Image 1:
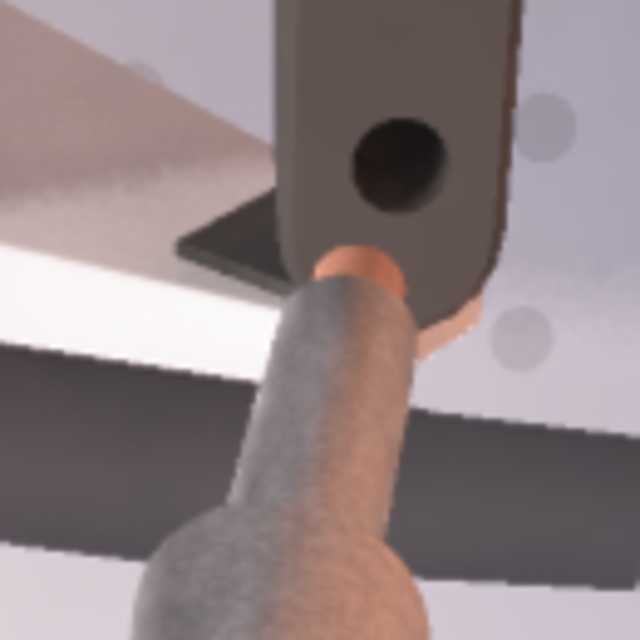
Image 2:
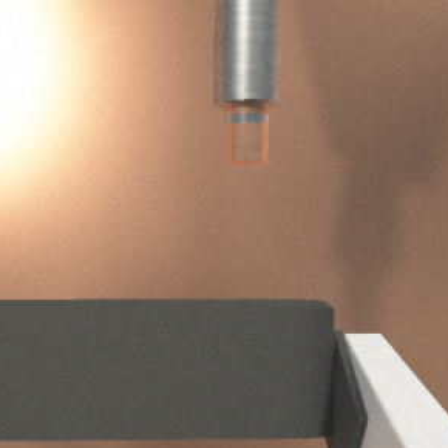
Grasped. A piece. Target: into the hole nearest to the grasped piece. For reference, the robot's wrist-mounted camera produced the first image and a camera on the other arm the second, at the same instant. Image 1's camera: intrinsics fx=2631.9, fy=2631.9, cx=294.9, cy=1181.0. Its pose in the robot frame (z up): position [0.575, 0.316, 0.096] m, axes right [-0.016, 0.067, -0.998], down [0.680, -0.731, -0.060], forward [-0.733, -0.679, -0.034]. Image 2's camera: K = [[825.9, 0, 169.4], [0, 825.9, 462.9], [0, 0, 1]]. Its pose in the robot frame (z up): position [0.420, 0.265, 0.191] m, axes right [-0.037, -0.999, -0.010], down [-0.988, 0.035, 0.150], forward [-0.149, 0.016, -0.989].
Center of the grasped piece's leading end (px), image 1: (358, 288)
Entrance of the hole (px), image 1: (400, 166)
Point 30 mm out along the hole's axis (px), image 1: (434, 428)
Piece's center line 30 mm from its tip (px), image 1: (290, 589)
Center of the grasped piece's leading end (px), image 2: (245, 163)
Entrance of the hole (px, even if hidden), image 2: (244, 303)
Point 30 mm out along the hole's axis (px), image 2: (245, 45)
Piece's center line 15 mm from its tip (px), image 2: (247, 20)
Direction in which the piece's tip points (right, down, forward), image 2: [0.01, 0.97, 0.25]
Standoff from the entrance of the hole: 16 mm
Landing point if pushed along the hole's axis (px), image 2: (244, 301)
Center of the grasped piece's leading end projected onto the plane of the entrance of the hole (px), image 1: (346, 160)
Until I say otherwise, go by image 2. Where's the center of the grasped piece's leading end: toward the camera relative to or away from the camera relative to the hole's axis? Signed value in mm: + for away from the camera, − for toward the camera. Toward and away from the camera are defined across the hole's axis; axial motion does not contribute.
-3
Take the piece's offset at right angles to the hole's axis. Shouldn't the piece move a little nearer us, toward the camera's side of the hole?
No
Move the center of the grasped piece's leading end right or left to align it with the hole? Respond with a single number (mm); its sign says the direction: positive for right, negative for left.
0
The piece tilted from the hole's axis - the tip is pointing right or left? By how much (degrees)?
Left, 1 deg
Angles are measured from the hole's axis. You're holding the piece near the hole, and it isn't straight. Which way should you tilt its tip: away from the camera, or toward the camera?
toward
